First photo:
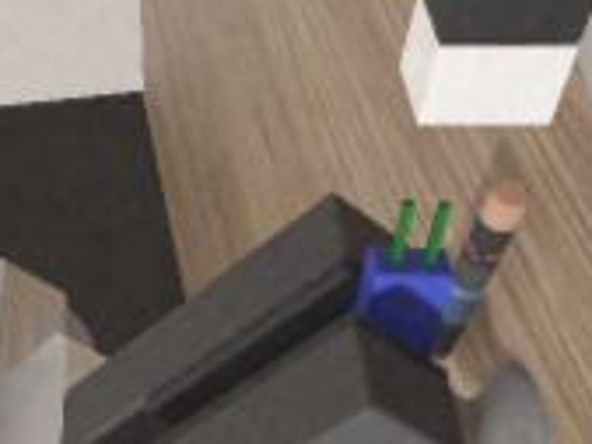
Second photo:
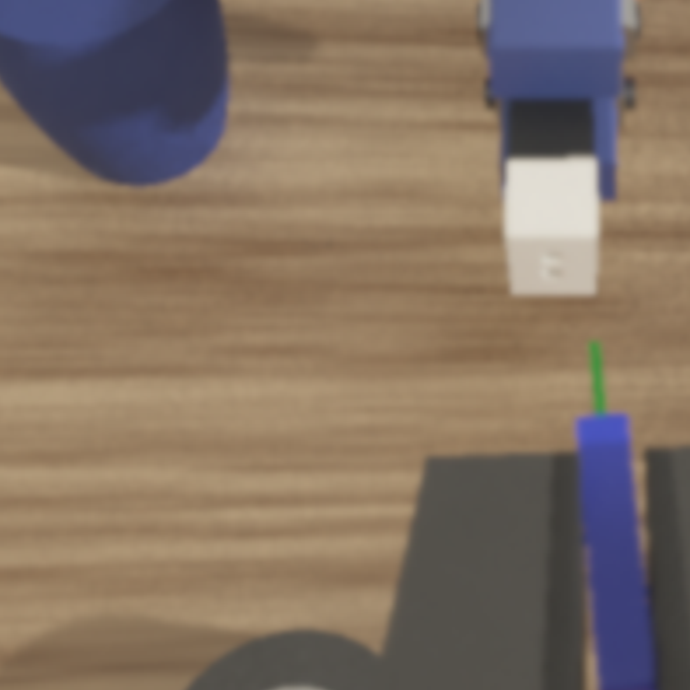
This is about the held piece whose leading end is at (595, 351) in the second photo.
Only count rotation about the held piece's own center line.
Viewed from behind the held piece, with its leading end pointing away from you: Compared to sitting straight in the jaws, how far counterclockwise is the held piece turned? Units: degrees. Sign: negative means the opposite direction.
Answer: 0
